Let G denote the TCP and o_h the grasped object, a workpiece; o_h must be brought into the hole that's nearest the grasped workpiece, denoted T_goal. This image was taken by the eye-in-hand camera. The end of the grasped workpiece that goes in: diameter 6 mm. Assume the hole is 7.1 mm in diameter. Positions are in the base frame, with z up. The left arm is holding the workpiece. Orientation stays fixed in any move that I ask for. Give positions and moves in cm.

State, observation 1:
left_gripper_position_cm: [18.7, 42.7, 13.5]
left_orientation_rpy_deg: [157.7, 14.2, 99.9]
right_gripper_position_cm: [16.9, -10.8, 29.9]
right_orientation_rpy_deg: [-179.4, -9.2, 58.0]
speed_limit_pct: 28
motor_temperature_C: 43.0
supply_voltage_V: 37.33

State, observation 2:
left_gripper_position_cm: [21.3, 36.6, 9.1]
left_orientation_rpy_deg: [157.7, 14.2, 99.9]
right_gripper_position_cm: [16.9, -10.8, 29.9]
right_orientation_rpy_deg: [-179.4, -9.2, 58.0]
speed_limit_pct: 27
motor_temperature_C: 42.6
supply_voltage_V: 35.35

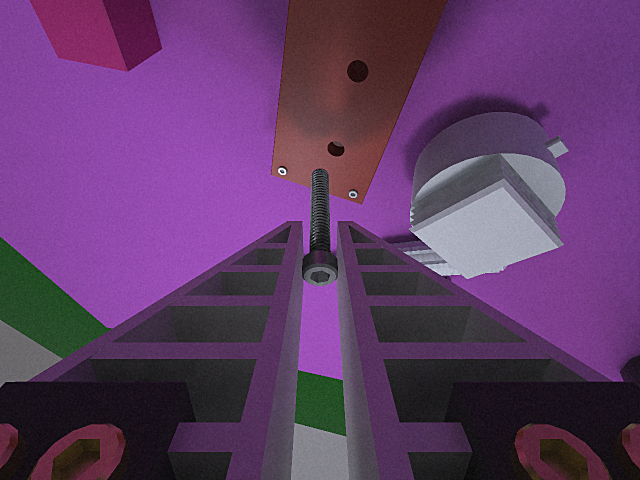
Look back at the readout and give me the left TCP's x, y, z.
[21.3, 36.6, 9.1]
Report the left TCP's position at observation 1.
[18.7, 42.7, 13.5]
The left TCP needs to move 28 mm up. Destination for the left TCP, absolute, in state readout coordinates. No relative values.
[21.3, 36.6, 11.9]
